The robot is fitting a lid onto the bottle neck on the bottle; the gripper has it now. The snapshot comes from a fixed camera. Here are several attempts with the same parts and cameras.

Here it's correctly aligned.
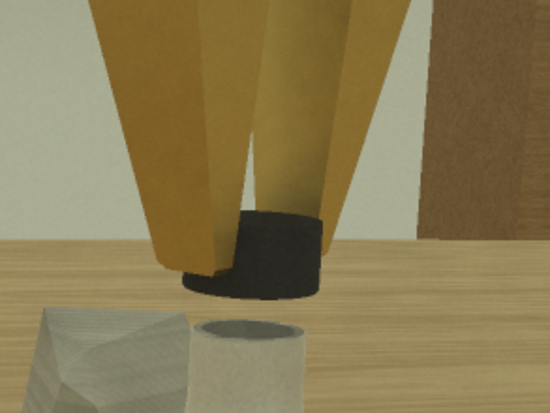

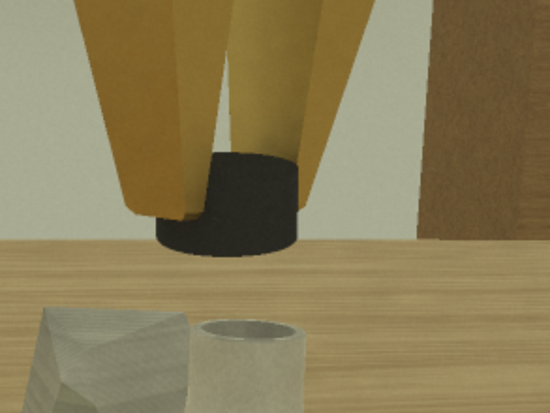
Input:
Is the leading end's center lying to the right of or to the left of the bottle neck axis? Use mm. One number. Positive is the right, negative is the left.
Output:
-4

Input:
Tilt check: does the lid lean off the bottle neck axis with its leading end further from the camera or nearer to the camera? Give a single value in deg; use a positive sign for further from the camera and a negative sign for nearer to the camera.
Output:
8
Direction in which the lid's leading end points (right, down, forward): [0.00, 0.94, 0.35]

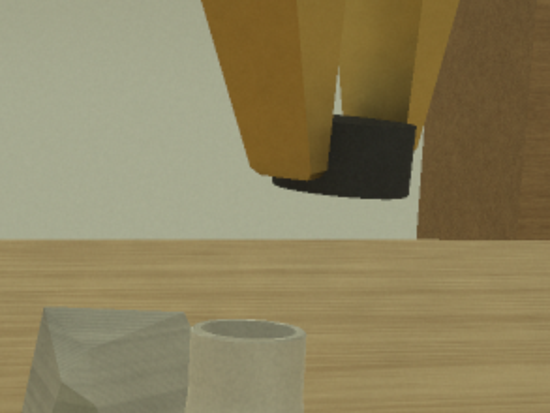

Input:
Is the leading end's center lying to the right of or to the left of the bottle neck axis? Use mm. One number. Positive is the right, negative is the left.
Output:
14

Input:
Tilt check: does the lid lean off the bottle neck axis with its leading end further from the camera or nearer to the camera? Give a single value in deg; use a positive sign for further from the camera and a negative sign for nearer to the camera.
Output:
0
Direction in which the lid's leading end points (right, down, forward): [-0.09, 0.97, 0.22]

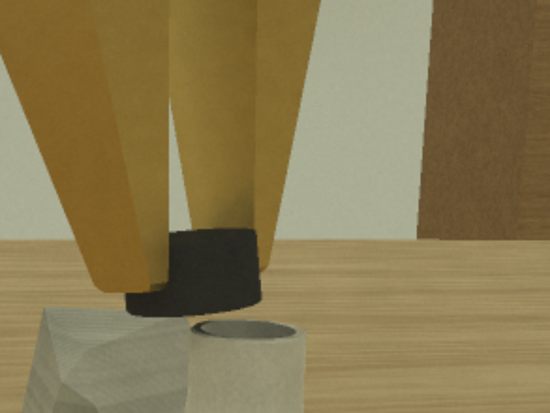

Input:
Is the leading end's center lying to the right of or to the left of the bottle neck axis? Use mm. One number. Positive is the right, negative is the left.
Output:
-9

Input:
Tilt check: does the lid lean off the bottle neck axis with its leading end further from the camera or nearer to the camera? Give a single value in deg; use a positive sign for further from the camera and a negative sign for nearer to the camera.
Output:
-2
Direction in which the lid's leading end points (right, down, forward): [0.08, 0.98, 0.19]

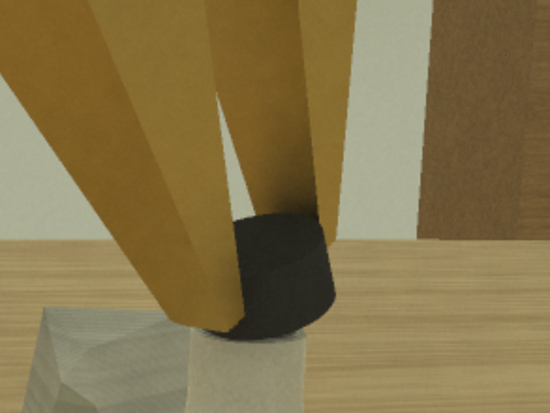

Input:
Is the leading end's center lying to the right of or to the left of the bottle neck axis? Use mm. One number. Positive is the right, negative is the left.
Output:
3

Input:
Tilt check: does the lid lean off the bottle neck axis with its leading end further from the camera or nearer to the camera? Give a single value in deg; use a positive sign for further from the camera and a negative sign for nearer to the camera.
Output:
17
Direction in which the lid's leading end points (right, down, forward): [0.20, 0.85, 0.49]

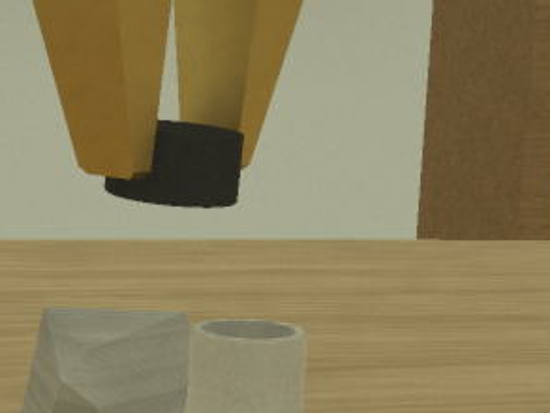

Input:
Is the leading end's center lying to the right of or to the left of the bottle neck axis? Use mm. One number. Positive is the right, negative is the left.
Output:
-14

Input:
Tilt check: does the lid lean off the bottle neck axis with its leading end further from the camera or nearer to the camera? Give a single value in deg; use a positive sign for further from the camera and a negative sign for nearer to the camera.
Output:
2
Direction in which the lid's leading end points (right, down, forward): [-0.11, 0.96, 0.25]

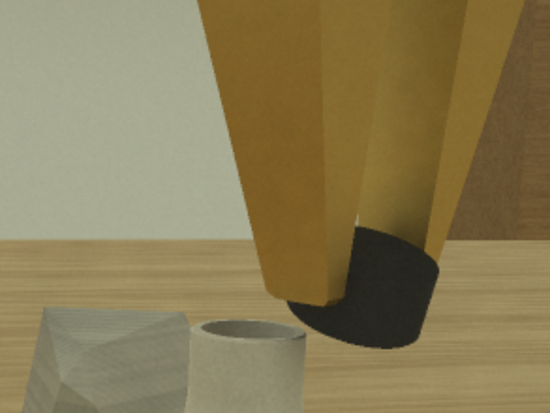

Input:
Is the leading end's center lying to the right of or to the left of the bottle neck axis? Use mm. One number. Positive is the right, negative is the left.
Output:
17

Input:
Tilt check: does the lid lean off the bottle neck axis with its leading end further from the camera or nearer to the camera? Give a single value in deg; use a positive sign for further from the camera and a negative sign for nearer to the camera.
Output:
13
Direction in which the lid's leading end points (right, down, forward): [-0.23, 0.87, 0.44]

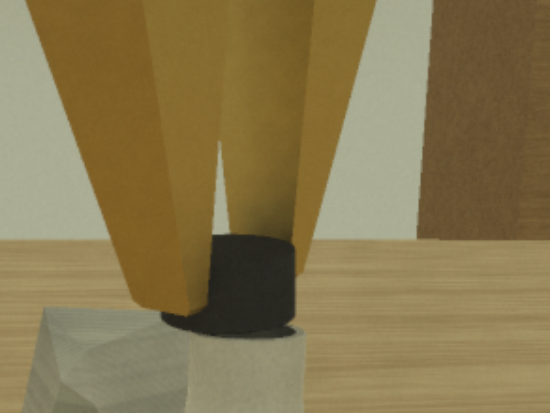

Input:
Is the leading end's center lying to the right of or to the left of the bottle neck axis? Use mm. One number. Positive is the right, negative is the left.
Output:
-4

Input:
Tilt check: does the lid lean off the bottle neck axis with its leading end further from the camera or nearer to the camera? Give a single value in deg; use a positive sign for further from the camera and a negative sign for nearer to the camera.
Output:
5
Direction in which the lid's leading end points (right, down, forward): [0.01, 0.95, 0.31]
